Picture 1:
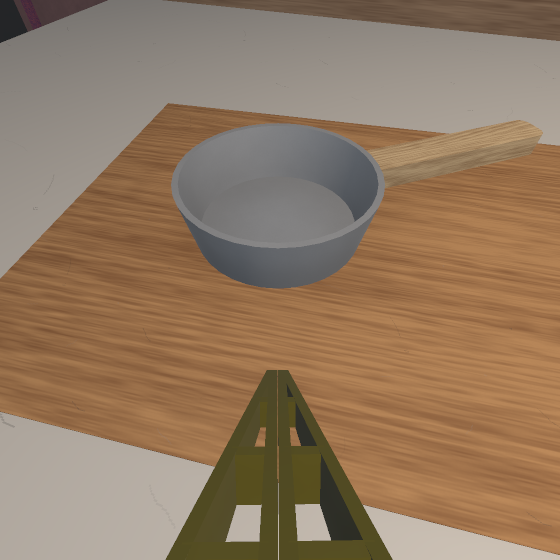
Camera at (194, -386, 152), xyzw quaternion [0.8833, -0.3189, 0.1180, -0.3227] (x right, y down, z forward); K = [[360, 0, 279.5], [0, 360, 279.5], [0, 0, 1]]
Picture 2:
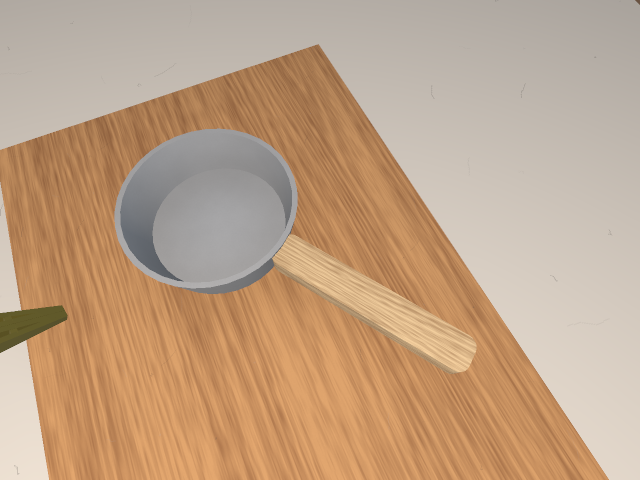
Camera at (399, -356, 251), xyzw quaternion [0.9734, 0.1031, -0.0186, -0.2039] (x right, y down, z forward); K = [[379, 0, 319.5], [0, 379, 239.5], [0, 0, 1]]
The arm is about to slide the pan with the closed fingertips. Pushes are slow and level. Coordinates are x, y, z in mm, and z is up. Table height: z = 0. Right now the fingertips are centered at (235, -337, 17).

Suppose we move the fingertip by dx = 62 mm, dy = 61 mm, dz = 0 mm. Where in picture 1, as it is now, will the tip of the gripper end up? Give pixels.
(293, 229)

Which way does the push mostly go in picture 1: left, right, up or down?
up

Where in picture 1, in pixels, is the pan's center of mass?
(297, 203)

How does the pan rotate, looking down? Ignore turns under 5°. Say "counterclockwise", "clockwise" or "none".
none
